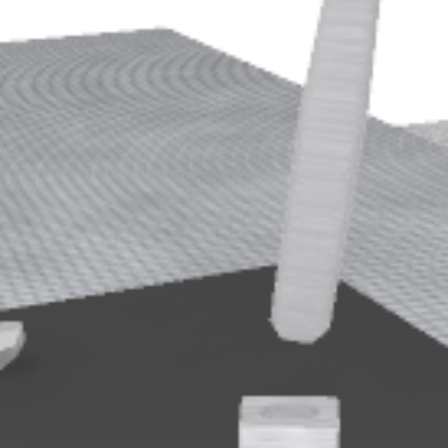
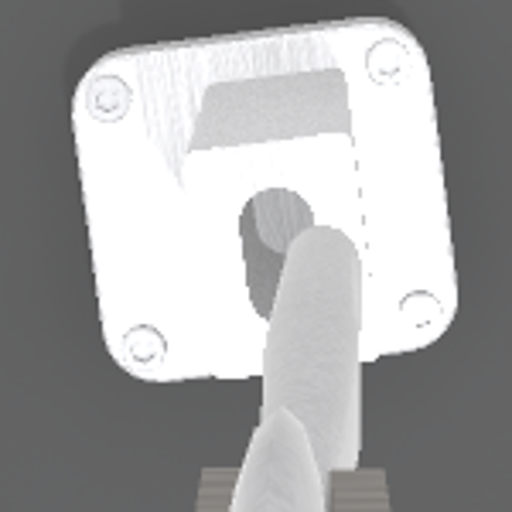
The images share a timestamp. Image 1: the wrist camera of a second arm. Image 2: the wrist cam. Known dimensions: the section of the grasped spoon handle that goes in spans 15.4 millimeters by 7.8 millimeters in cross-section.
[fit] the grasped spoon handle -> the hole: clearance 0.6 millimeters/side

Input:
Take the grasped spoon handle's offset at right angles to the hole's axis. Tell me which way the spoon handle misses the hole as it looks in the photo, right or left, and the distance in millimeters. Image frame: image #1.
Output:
Right, 1 millimeter
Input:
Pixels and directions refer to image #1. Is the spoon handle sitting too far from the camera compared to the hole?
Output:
No
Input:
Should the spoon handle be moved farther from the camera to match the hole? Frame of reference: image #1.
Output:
Yes
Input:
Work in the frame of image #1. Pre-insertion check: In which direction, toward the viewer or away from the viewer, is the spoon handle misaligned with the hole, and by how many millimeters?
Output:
Toward the viewer, 5 mm
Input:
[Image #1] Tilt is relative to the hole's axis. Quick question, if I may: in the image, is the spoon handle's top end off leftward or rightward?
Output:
It is off 6° rightward.
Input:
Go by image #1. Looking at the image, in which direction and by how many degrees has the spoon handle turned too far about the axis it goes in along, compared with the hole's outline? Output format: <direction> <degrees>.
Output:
clockwise 8
